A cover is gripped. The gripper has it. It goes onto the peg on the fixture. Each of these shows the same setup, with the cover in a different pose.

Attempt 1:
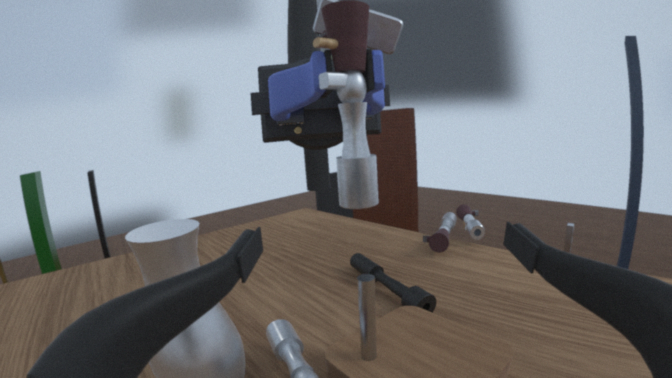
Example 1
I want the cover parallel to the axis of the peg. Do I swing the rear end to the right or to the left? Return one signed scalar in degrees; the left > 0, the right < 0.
0.0

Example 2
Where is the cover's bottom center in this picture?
(358, 204)

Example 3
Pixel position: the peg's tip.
(365, 277)

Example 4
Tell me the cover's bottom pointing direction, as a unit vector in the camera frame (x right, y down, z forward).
[0.07, 0.98, 0.20]

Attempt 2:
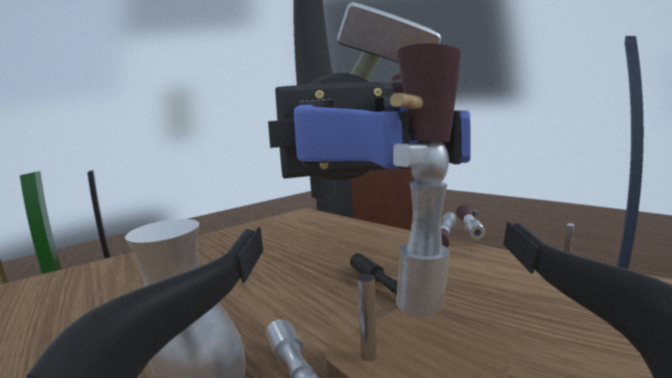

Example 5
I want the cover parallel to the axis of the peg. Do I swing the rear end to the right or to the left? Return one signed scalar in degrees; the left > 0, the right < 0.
3.7

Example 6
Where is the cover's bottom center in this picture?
(419, 304)

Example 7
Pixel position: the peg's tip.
(365, 277)

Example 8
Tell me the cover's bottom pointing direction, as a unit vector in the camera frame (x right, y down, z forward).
[0.00, 0.99, 0.17]

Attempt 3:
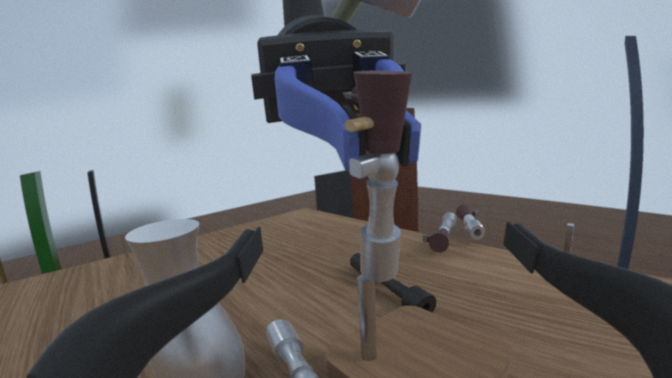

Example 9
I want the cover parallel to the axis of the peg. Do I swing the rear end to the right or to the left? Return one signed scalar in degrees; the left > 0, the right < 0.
3.0

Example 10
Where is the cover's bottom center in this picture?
(379, 270)

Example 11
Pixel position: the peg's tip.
(365, 277)

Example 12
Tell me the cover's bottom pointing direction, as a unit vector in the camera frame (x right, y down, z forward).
[0.03, 0.91, 0.41]

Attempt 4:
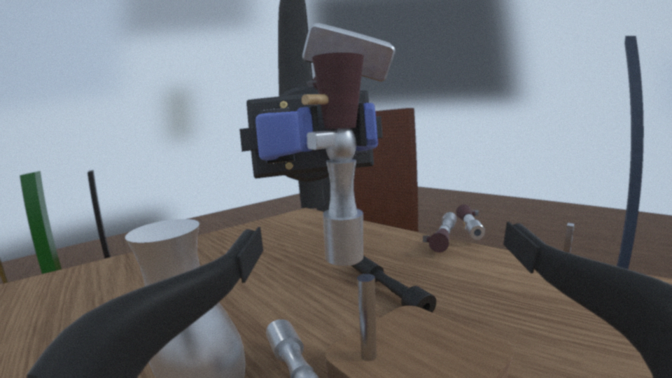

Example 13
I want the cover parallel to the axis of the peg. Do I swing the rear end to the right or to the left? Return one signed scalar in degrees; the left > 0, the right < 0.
2.2

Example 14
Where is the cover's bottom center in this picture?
(344, 257)

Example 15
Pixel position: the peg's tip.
(365, 277)

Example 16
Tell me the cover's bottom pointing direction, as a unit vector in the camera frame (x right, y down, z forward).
[0.03, 0.97, 0.25]

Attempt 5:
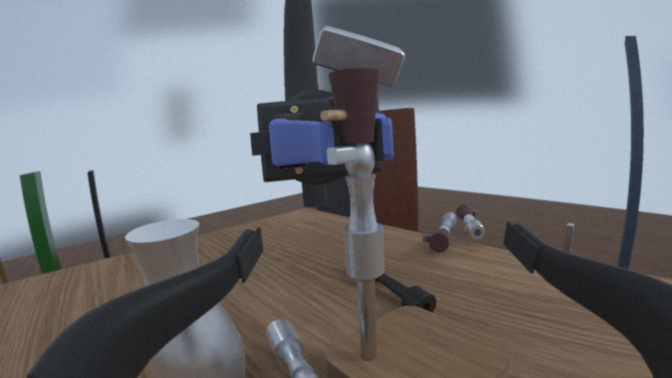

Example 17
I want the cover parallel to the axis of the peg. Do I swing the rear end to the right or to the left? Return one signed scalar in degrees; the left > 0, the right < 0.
0.0

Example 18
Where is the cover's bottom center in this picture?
(365, 271)

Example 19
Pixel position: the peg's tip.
(365, 277)

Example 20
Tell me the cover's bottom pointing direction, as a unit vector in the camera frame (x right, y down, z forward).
[0.07, 0.98, 0.19]

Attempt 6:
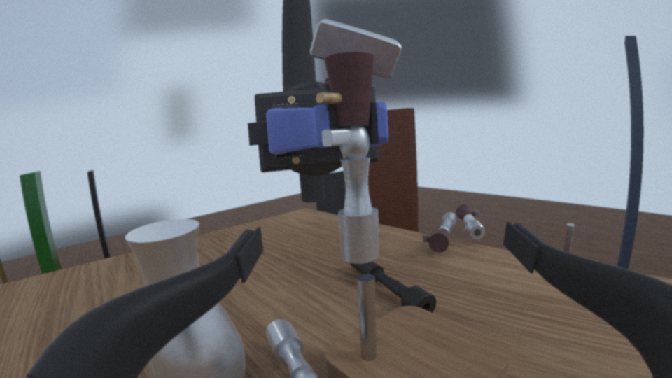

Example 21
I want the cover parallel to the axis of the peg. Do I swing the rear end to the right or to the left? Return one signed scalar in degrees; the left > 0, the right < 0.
0.4

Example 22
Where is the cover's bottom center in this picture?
(360, 256)

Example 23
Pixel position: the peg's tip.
(365, 277)

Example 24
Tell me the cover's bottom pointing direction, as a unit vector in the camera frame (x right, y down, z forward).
[0.06, 0.98, 0.19]

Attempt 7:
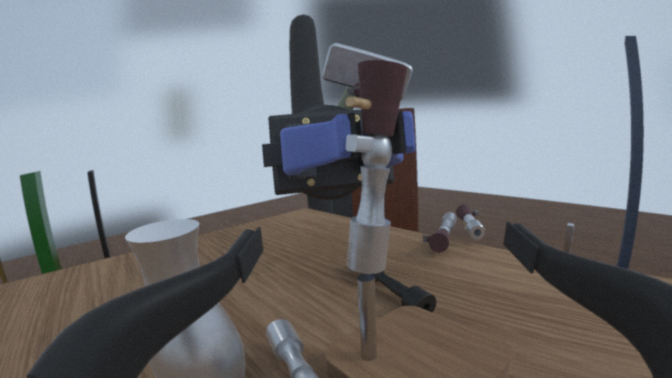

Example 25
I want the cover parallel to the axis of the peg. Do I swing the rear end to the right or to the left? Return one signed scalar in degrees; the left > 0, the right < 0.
7.9

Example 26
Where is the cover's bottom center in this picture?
(366, 266)

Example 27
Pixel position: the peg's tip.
(365, 277)

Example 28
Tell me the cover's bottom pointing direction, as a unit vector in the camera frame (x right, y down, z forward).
[-0.07, 0.99, 0.15]

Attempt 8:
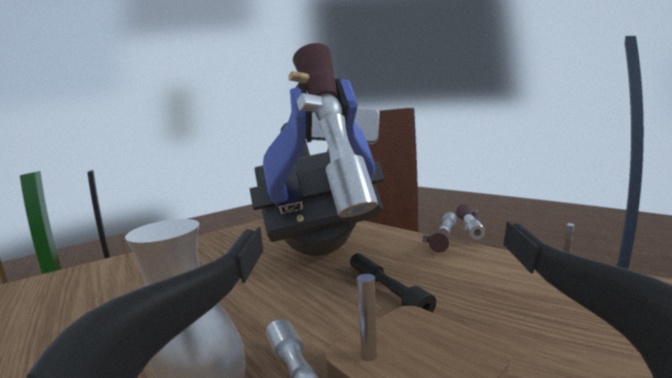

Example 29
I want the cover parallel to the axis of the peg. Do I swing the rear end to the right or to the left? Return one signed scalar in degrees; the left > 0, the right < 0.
-13.0

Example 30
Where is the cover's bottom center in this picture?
(358, 210)

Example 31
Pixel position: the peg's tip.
(365, 277)

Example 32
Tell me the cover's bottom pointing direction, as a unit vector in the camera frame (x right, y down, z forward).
[0.26, 0.91, -0.32]
